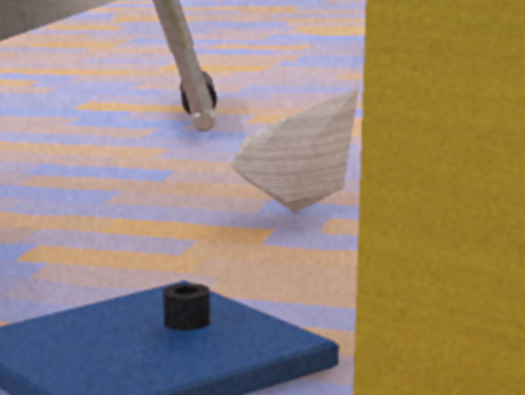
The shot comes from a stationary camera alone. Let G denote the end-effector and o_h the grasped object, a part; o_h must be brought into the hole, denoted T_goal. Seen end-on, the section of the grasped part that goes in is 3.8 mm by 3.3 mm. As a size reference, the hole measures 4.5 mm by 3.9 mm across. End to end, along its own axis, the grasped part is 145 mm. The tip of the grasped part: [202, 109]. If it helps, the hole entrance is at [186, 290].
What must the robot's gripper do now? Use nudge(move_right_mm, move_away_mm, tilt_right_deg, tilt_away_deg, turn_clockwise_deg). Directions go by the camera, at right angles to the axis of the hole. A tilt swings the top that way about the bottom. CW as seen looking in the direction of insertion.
nudge(-3.2, -1.0, 17, 4, 0)
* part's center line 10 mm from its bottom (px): [182, 47]
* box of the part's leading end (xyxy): [192, 104, 213, 114]
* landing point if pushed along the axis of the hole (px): [205, 288]
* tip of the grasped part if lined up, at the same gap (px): [182, 111]
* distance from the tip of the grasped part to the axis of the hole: 3.3 mm
